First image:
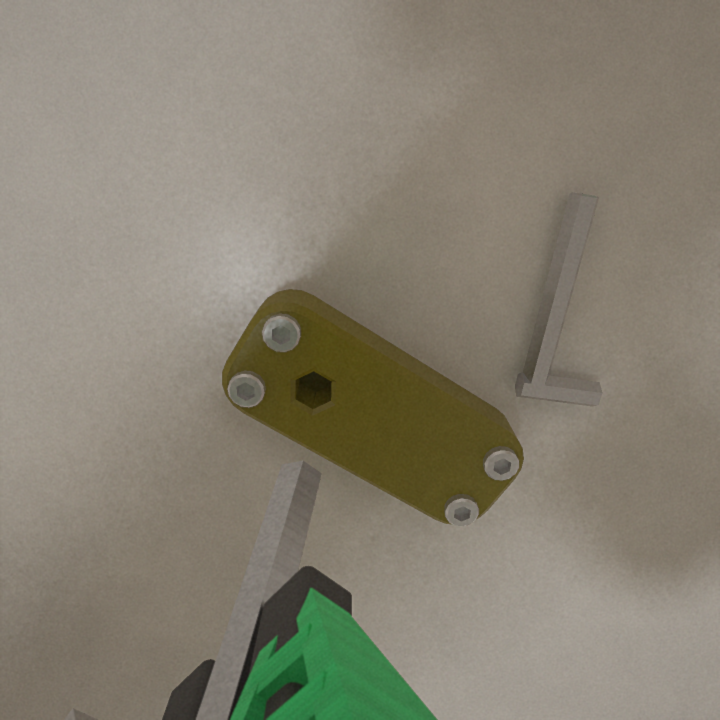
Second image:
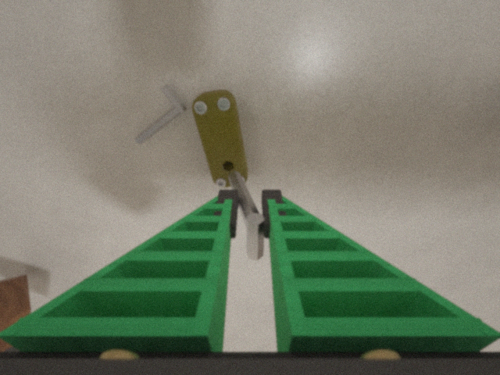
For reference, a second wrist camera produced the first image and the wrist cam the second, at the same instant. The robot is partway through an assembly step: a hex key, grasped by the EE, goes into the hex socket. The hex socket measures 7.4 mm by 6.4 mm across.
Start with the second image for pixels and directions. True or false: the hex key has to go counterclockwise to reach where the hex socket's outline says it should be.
True.
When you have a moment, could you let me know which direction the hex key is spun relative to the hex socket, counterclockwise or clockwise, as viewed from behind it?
Clockwise
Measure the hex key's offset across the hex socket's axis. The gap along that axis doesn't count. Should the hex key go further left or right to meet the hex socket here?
left
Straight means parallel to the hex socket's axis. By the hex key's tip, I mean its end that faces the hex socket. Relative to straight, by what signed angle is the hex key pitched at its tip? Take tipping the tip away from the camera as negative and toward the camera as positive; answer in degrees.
-6°
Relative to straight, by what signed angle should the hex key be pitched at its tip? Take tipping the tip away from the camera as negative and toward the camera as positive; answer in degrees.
+6°
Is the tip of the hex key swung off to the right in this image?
No.
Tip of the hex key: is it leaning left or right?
Left.
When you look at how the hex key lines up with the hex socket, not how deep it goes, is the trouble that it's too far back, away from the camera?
No
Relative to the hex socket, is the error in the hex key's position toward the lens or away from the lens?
Toward the lens
